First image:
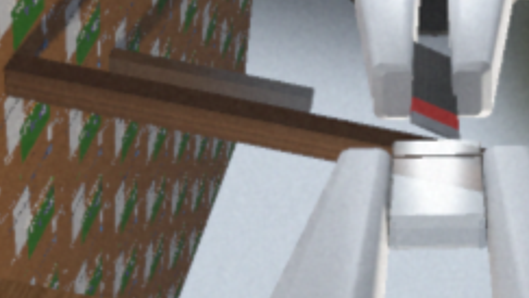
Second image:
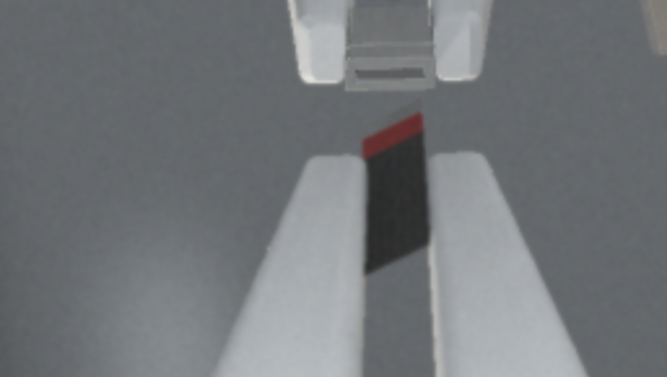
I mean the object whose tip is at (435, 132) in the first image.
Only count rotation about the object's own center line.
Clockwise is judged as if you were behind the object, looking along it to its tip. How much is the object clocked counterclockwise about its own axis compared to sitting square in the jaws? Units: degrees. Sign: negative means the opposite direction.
26
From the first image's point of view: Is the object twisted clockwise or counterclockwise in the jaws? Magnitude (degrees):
26° clockwise
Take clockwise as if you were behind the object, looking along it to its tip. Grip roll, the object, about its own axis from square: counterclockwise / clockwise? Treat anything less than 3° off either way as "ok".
counterclockwise
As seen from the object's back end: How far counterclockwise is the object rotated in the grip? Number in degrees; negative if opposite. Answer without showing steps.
26
